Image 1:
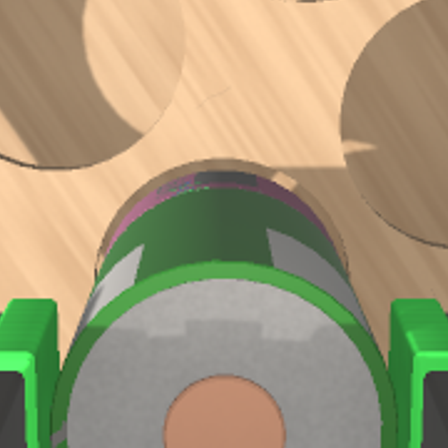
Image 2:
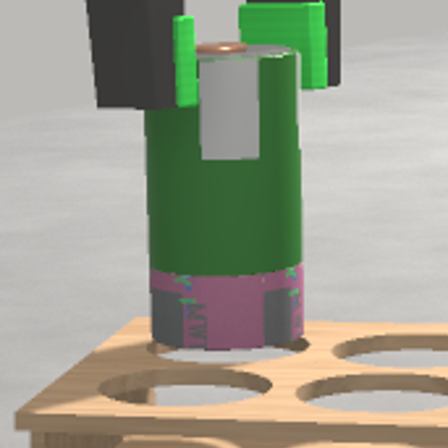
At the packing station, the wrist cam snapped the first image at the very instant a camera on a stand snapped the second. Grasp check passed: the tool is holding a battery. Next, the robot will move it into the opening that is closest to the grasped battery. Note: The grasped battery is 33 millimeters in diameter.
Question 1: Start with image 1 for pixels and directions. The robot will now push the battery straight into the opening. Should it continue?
Yes. It's lined up and straight, so guide it straight in.
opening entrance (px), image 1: (222,285)
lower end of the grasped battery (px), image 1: (221,289)
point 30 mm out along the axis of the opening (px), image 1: (221,340)
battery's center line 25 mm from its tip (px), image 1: (222,335)
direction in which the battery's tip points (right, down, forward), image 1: [-0.01, -0.21, 0.98]
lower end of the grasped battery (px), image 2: (227,335)
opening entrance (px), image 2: (227,345)
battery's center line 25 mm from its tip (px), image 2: (224,221)
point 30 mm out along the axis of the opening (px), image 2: (225,207)
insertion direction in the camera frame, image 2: [0.03, 0.97, 0.25]
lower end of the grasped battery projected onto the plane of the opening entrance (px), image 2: (227,345)
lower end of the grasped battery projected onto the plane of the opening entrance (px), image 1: (221,285)

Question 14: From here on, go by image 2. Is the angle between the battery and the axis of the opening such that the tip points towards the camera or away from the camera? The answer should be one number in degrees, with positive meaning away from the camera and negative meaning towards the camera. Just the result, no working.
0
